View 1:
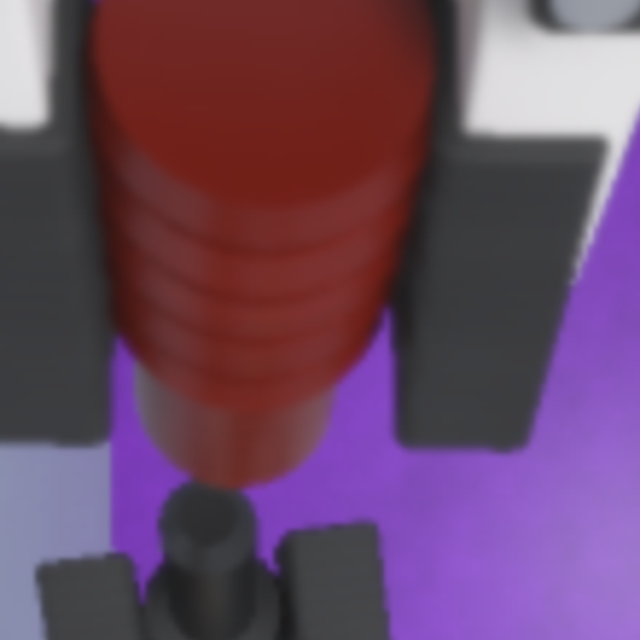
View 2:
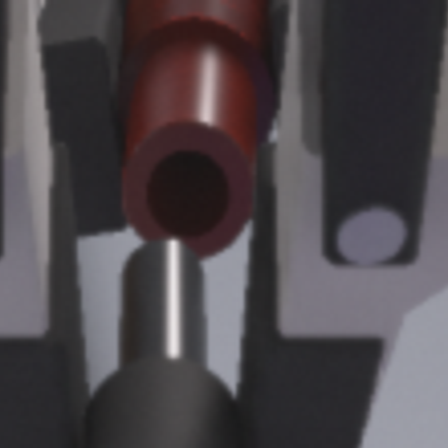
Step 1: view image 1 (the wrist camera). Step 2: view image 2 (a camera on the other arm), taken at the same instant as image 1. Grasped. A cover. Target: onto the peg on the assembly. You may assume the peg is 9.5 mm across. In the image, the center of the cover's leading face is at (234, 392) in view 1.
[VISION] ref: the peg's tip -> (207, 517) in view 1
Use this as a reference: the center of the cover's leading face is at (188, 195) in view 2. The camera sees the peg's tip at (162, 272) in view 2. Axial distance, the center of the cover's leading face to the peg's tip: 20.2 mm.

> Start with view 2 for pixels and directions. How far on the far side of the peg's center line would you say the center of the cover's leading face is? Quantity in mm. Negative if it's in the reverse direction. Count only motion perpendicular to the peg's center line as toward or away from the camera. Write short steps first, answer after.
View 2: leading end at (188, 195), peg at (162, 272)
View 1: leading end at (234, 392), peg at (207, 517)
Let g be the gap along the axis, d the offset away from view 2's camera, and s the offset to the right in view 2
s ≈ 3.0 mm
In view 2 it looks 8.1 mm out along the axis: 0.5 g - 0.87 d + 0.02 s = 8.1
In view 1 it looks 9.6 mm out along the axis: 0.36 g + 0.93 d + 0.05 s = 9.6
Solving: g = 20.2 mm, d = 2.4 mm
Final answer: 2.4
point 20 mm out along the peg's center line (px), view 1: (201, 425)
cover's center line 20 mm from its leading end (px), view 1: (246, 264)
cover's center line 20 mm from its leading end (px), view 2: (194, 110)
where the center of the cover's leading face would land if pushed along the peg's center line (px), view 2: (189, 293)
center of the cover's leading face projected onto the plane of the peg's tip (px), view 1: (236, 489)
